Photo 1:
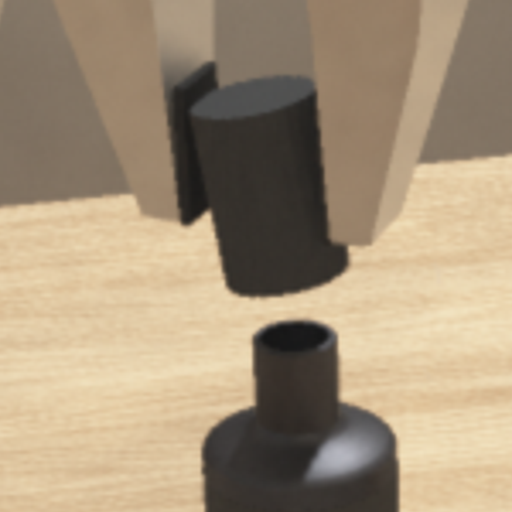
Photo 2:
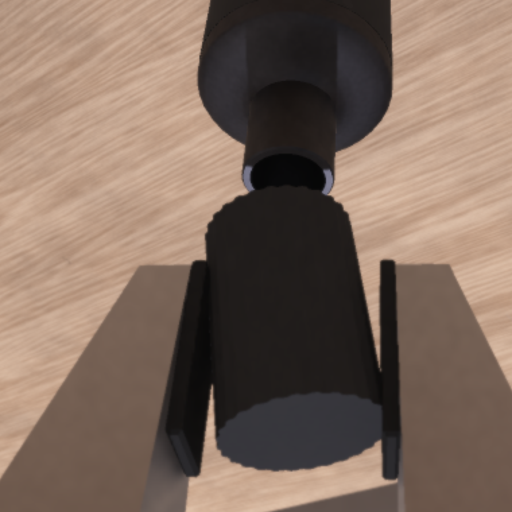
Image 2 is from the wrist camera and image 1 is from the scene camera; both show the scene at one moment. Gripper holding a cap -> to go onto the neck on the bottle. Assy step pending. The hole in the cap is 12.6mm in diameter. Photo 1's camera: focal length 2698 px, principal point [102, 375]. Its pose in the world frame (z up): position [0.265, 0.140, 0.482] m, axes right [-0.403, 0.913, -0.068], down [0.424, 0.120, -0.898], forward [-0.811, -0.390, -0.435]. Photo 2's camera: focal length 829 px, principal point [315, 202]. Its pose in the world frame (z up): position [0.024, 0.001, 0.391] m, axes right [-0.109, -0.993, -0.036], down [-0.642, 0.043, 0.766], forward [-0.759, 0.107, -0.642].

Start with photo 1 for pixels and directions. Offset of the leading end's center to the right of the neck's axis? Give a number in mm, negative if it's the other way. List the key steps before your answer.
Leading end at [288, 273], neck at [294, 336]
Gap along the axis ≈ 10.6 mm
Pushed straight on, it lands at [290, 343]
Its miss has a component of 4.1 px left
Scale that way ≈ 7.15 px/mm
Offset = 4.1 / 7.15 = 0.6 mm
So: -0.6

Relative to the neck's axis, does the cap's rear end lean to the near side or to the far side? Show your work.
If it were straight, the cap would be seen about 66° from end-on
It's seen about 70° from end-on
Its rear end leans 70 - 66 = 4° to the far side, so its leading end points to the near side
So: far side

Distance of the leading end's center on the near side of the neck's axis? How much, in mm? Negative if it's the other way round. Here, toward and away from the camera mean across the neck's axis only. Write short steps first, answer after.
Photo 1: leading end at [288, 273], neck at [294, 336]
Photo 2: leading end at [278, 234], neck at [287, 179]
Let g be the gap along the axis, d the offset away from photo 1's camera, and s the offset to the right in photo 1
s ≈ -0.6 mm
In photo 1 it looks 8.7 mm out along the axis: 0.9 g + 0.43 d = 8.7
In photo 2 it looks -0.6 mm across the axis (right is positive): 0.53 d - 0.85 s = -0.6
Solving: g = 10.7 mm, d = -2.1 mm
So: 2.1

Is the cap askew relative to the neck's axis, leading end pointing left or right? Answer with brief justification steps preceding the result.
Leading end at [288, 273]
20 mm back along its center line: [260, 137]
If it were straight, that would be at [282, 138]
The difference has a component of 21.7 px left
At about 7.42 px/mm, that's 21.7 / 7.42 = 2.9 mm
Its rear end leans asin(2.9 / 20) = 8° that way, so its leading end points right
So: right
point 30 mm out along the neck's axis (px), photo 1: [286, 136]
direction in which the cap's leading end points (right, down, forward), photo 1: [0.21, 0.91, 0.36]
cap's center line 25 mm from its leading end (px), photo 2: [302, 427]
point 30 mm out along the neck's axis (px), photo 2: [271, 389]
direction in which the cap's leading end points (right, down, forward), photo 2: [-0.13, -0.76, 0.64]
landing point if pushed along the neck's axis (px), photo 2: [283, 168]
